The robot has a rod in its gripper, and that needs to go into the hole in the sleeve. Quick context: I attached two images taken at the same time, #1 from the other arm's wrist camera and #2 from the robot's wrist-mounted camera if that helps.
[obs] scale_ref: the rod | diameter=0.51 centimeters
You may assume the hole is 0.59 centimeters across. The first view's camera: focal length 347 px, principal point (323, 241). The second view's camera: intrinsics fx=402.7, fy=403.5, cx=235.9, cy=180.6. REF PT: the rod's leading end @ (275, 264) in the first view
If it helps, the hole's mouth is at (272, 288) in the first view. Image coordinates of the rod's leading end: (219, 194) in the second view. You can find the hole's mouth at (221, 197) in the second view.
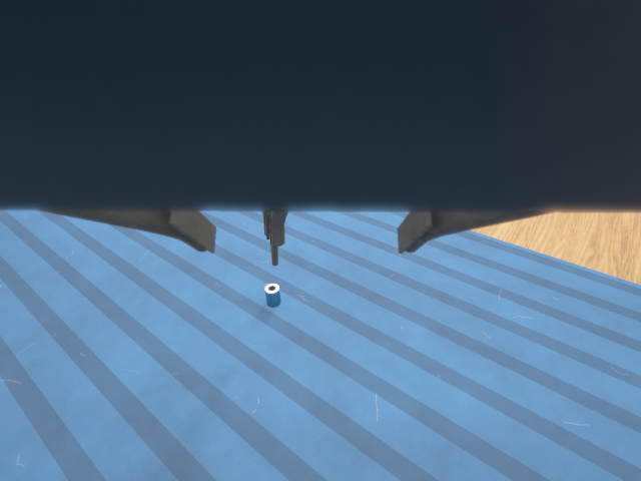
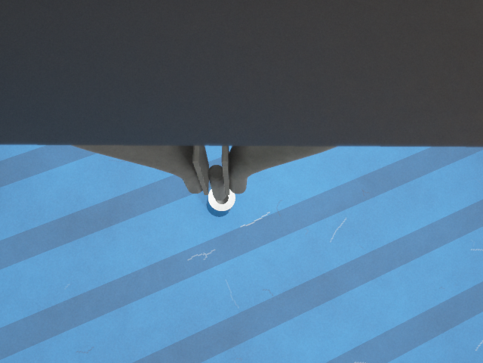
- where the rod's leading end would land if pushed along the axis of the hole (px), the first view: (277, 288)
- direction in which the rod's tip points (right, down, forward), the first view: [-0.05, 0.76, 0.65]

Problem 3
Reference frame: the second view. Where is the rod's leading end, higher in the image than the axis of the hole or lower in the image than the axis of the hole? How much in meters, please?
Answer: lower, 0.0040 m
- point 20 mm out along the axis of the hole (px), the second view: (226, 187)
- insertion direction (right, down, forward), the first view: [0.01, 0.82, 0.58]

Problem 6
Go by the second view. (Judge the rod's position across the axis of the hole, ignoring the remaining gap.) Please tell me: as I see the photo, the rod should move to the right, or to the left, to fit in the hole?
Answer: To the right
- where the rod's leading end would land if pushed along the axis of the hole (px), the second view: (215, 206)
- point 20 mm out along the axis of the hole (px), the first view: (269, 269)
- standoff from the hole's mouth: 0.0250 m

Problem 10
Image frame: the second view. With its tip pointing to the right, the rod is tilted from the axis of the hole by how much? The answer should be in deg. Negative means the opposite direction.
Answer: 6
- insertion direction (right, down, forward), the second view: [-0.12, 0.24, 0.96]
